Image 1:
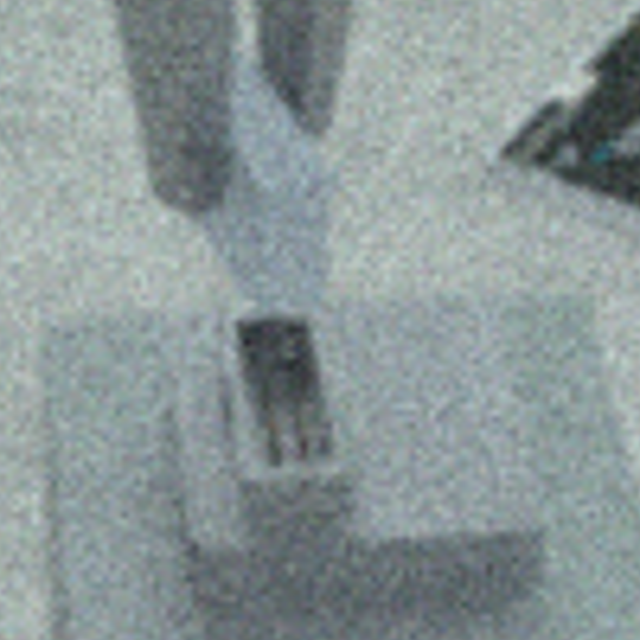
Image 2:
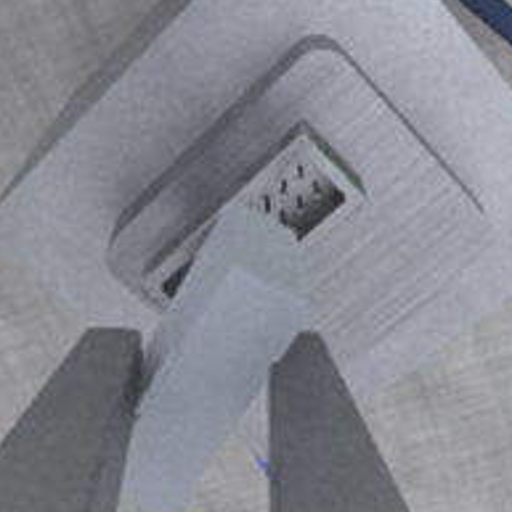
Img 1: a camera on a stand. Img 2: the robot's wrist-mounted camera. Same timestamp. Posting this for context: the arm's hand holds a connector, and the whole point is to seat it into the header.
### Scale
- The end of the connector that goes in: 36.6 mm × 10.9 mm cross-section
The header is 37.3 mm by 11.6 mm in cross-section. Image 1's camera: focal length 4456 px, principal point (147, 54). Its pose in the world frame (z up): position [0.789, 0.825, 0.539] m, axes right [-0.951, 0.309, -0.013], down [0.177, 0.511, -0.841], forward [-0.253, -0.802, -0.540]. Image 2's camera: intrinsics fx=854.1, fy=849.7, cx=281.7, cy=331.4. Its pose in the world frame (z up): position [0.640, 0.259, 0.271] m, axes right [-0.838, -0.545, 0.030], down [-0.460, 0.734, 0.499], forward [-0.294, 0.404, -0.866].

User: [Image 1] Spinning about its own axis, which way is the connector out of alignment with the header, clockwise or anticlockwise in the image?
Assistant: It's out anticlockwise.
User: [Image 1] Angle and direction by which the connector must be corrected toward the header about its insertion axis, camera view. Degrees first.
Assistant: 17° clockwise
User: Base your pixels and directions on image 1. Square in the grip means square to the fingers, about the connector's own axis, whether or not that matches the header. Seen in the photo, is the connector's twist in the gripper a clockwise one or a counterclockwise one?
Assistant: It's a clockwise twist.
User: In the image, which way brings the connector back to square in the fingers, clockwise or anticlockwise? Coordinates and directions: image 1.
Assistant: anticlockwise
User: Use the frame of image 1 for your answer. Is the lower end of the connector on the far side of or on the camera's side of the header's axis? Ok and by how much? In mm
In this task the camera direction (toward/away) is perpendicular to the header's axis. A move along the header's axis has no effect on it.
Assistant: camera's side, 3.9 mm
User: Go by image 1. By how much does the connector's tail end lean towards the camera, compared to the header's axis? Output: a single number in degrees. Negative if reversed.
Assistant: 0
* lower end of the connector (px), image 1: (245, 241)
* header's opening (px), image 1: (283, 389)
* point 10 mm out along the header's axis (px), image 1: (284, 336)
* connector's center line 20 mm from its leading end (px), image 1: (249, 129)
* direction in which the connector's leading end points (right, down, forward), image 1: [-0.02, 0.84, 0.54]
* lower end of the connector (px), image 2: (205, 313)
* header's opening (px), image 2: (250, 244)
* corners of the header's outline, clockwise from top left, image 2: (157, 287), (304, 153), (349, 198), (202, 326)
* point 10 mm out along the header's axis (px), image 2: (250, 267)
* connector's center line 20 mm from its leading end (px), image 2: (201, 390)
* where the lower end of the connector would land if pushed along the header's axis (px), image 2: (213, 233)
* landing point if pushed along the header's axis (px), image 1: (245, 405)
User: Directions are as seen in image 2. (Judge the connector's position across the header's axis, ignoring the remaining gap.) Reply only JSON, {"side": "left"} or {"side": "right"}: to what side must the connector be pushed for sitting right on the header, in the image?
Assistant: {"side": "right"}
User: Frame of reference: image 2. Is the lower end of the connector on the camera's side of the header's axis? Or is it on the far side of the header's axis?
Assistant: camera's side
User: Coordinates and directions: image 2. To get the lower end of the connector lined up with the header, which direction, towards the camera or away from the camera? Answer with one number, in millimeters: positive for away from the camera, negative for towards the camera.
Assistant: +1.7
